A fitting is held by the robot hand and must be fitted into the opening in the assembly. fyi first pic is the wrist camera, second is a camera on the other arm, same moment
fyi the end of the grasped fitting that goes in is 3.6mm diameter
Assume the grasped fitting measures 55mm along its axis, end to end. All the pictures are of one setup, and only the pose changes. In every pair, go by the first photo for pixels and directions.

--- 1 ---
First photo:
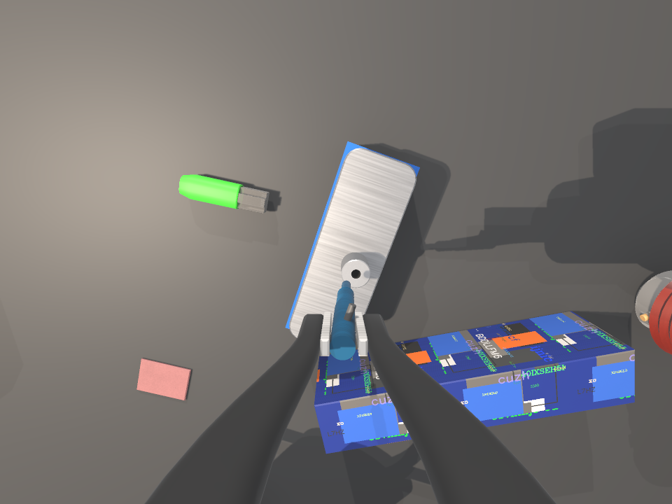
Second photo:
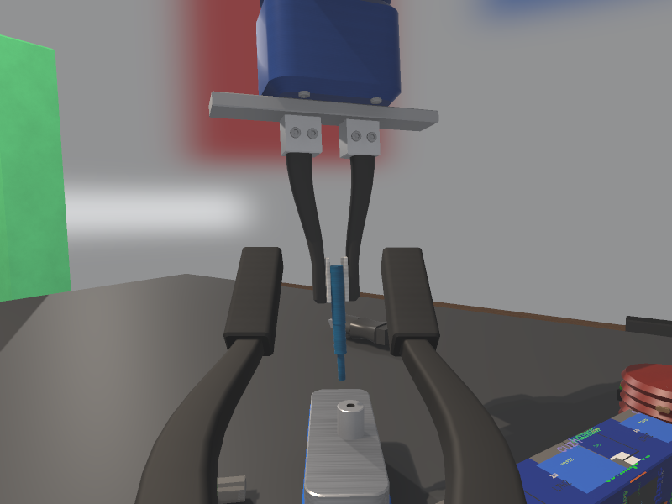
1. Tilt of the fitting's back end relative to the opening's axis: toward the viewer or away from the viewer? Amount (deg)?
3° toward
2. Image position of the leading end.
[346, 284]
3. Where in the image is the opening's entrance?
[356, 274]
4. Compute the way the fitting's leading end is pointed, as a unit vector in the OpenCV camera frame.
[0.04, -0.19, 0.98]
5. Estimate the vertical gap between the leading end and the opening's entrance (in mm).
14

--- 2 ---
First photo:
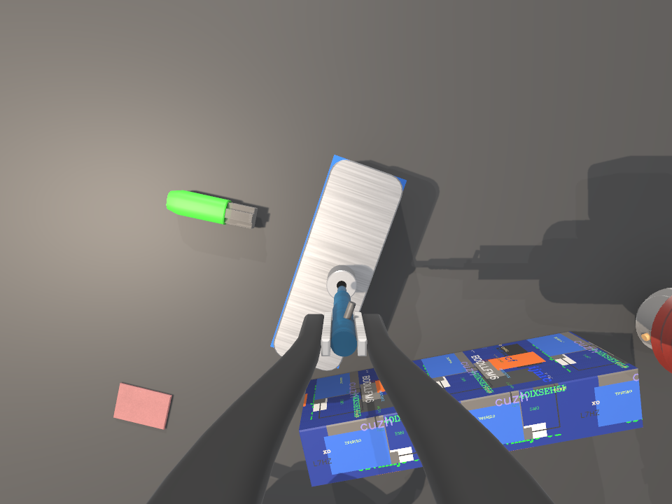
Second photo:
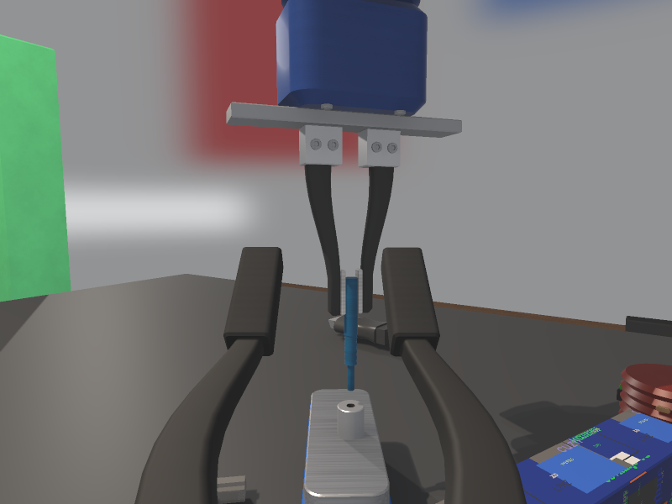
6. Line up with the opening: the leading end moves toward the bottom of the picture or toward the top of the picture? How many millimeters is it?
0 mm
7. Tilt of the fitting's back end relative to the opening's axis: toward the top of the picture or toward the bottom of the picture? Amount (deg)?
0°
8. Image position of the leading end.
[341, 290]
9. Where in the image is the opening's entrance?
[341, 285]
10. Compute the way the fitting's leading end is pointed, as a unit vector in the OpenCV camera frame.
[0.00, -0.13, 0.99]
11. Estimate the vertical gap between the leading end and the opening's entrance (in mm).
8

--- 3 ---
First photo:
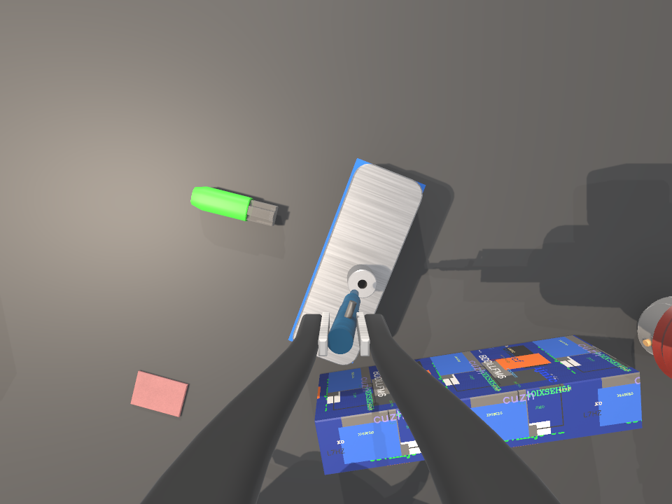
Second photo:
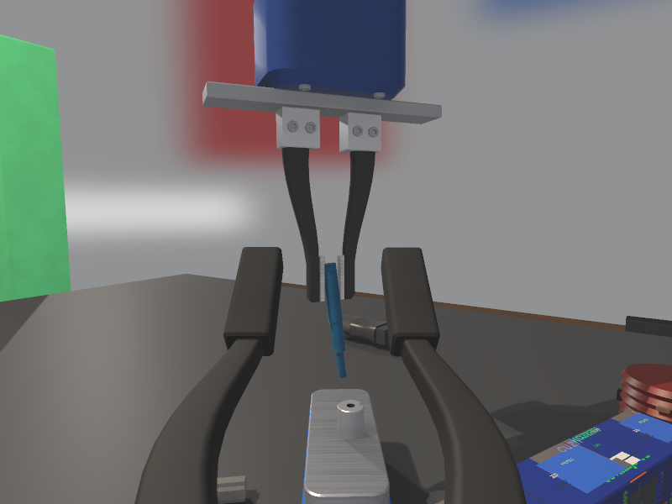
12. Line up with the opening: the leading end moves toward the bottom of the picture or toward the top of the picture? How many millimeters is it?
0 mm
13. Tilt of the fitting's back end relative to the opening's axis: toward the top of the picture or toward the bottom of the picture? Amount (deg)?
3° up
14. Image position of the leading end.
[354, 293]
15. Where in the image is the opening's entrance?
[362, 284]
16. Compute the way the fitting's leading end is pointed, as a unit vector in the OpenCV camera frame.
[0.11, -0.09, 0.99]
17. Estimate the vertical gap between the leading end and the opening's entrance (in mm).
15

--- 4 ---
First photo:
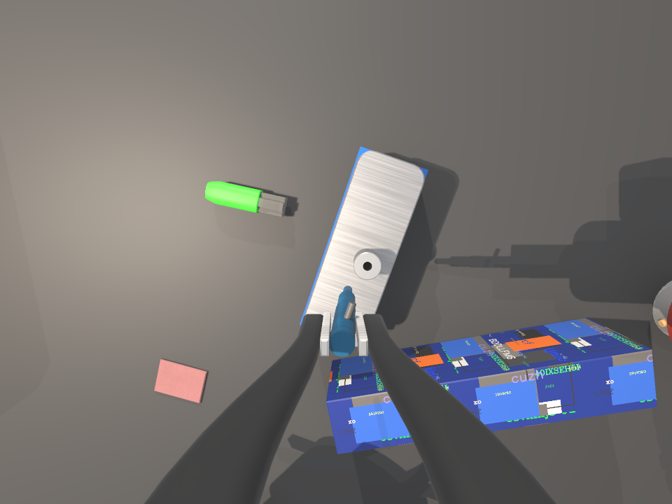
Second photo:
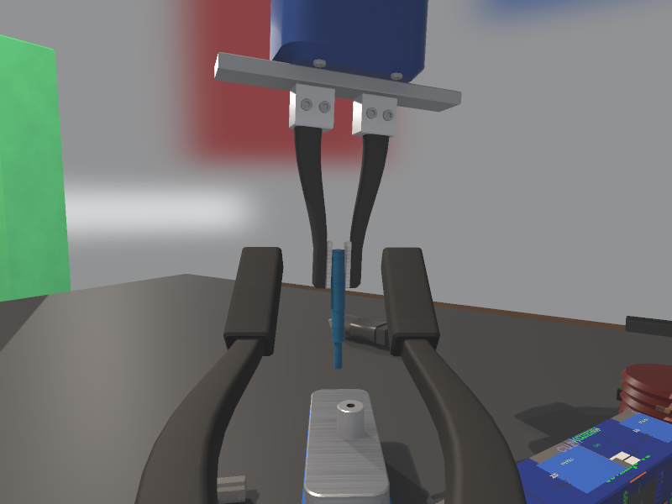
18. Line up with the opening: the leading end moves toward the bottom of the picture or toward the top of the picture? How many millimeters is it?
6 mm up
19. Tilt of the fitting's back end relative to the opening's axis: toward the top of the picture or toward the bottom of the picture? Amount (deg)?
0°
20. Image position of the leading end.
[347, 290]
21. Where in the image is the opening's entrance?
[367, 266]
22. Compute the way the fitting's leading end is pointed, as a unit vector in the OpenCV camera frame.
[0.05, -0.13, 0.99]
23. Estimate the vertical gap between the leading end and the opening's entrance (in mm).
22

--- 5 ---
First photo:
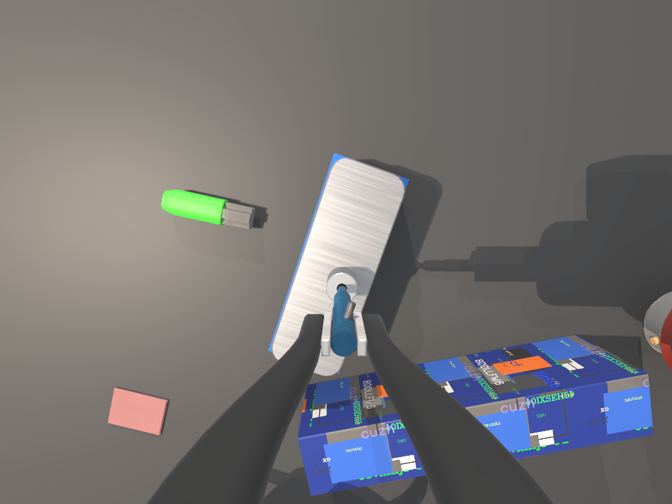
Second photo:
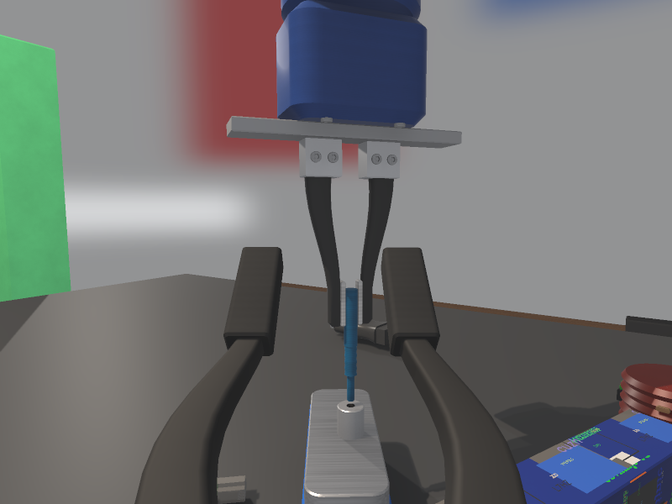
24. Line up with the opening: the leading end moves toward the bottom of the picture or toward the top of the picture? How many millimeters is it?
0 mm
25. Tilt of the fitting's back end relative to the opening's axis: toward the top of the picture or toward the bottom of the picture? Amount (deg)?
0°
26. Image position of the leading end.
[341, 290]
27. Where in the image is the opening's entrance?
[341, 288]
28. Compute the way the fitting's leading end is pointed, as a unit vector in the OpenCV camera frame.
[0.00, -0.13, 0.99]
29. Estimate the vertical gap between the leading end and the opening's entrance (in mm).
3

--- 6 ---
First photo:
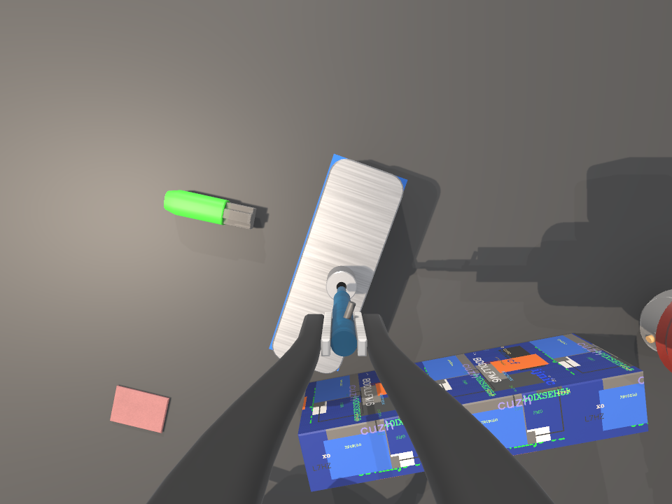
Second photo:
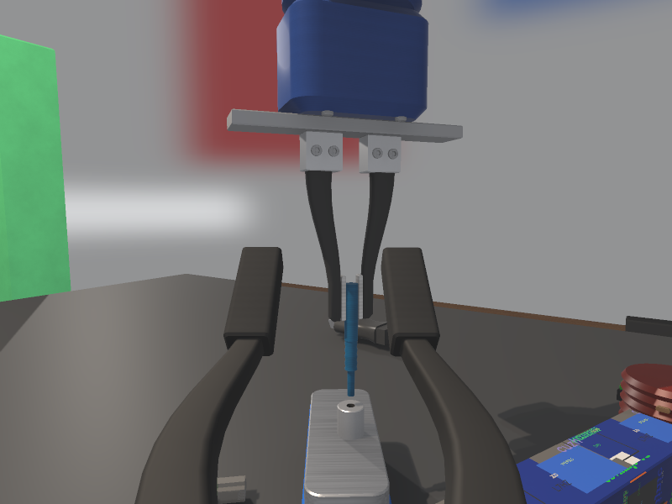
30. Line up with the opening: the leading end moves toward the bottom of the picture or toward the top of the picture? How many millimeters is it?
0 mm
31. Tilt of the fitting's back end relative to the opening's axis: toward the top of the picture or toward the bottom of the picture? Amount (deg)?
0°
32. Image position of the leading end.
[341, 290]
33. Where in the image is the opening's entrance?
[341, 286]
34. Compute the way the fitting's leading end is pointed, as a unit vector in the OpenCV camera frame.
[0.00, -0.13, 0.99]
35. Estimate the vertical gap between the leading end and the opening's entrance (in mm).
5
